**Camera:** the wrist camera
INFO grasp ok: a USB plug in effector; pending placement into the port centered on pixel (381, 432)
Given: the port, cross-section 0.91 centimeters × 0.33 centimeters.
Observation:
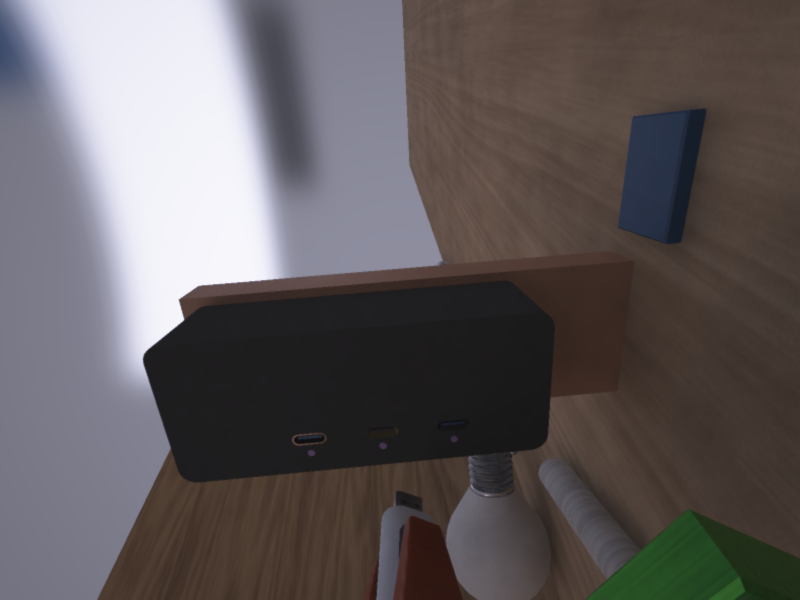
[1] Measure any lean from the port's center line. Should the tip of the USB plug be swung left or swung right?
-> It should be swung left.
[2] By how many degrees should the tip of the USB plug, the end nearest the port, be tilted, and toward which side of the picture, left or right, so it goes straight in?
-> 4° to the left
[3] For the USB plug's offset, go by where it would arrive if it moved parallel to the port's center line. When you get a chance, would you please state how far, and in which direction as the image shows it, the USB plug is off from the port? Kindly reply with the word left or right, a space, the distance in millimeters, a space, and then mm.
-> right 6 mm
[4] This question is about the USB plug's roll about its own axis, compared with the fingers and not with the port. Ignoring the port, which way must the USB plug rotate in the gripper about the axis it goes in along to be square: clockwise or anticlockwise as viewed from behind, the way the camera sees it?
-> clockwise
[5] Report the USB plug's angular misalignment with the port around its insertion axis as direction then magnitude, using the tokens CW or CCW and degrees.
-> CW 28
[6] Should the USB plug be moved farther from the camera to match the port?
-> No
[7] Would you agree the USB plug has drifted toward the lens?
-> No
